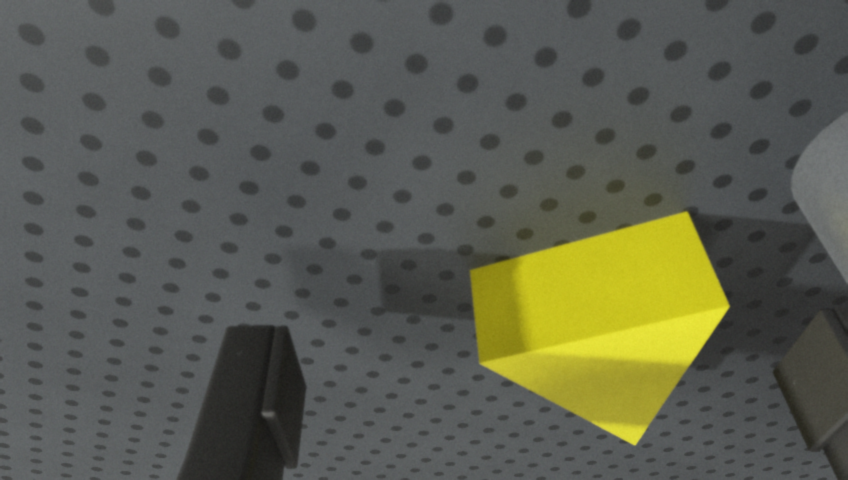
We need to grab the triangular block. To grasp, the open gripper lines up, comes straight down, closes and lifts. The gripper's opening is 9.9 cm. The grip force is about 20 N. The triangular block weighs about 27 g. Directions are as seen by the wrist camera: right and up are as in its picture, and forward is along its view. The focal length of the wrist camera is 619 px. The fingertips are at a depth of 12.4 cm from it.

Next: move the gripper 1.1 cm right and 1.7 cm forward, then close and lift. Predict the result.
It's held firmly, and lifts cleanly.

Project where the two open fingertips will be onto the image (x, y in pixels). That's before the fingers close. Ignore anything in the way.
(362, 341) and (796, 328)

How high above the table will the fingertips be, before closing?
1.1 cm

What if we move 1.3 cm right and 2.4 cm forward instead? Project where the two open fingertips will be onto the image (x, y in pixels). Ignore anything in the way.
(374, 337) and (789, 325)

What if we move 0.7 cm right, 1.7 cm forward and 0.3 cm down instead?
(342, 356) and (777, 343)

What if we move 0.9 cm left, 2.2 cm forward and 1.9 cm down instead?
(276, 422) and (698, 408)
